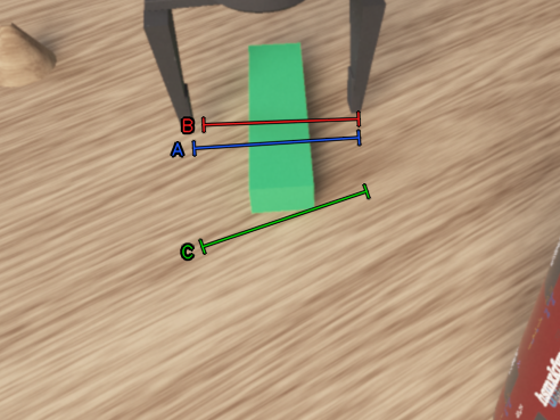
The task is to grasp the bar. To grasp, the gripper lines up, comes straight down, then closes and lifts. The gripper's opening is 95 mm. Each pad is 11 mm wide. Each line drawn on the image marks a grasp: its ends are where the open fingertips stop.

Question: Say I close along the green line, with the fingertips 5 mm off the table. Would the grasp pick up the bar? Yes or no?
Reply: No
